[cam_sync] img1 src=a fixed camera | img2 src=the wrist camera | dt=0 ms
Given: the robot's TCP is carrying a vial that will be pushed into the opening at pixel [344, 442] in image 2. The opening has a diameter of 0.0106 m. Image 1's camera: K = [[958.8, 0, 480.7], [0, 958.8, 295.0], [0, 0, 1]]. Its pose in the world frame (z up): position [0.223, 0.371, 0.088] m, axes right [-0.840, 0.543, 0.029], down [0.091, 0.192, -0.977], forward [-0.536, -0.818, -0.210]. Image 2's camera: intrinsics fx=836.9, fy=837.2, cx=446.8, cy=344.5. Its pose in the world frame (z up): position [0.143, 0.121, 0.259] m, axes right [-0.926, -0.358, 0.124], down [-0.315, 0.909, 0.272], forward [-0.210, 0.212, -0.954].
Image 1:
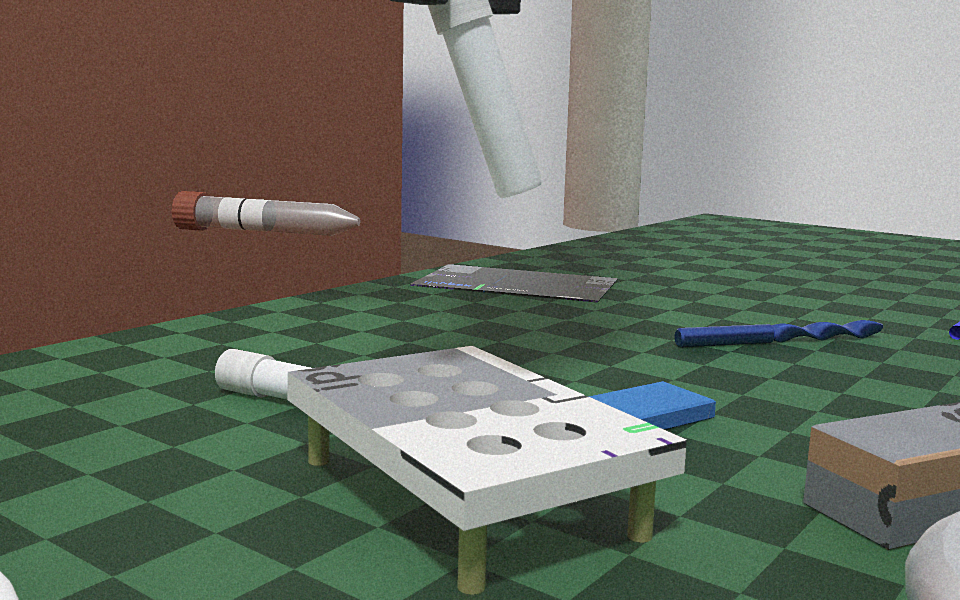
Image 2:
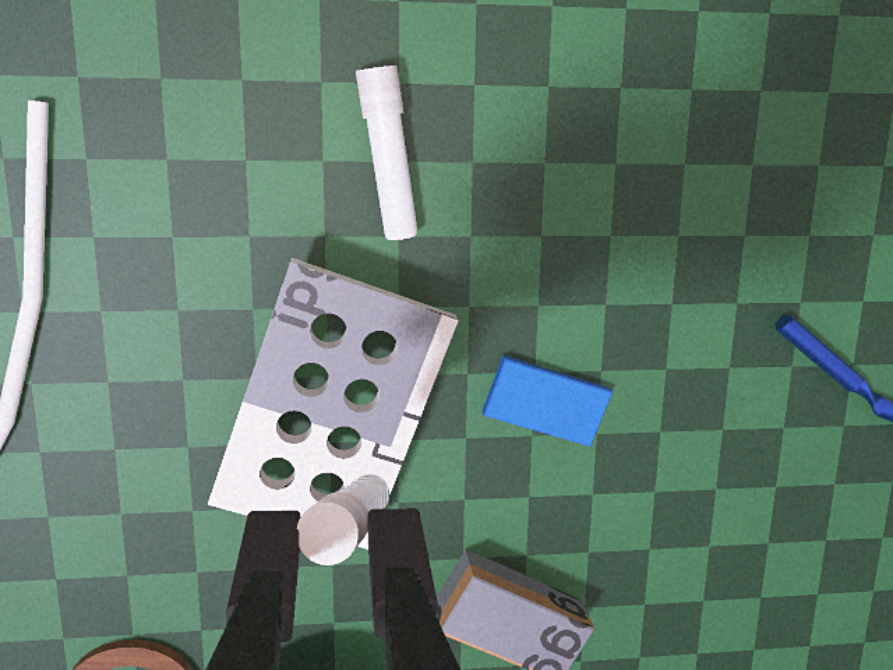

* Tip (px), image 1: [520, 191]
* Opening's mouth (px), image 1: [514, 408]
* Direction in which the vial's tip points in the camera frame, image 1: [0.32, 0.93, 0.19]
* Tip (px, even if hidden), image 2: [370, 493]
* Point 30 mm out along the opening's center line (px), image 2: [344, 485]
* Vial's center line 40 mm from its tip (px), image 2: [336, 524]
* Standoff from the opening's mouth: 45.4 mm
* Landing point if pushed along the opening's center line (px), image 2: [364, 427]
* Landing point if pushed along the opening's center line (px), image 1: [513, 396]

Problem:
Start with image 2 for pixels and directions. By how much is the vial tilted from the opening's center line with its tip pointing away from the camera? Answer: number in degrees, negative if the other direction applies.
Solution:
18

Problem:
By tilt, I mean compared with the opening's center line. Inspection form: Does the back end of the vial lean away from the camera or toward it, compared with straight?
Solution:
The back end leans 18° toward the camera.

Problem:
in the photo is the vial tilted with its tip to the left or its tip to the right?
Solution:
right

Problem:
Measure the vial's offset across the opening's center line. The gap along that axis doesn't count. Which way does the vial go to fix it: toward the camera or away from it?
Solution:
Away from the camera, 4.6 mm.
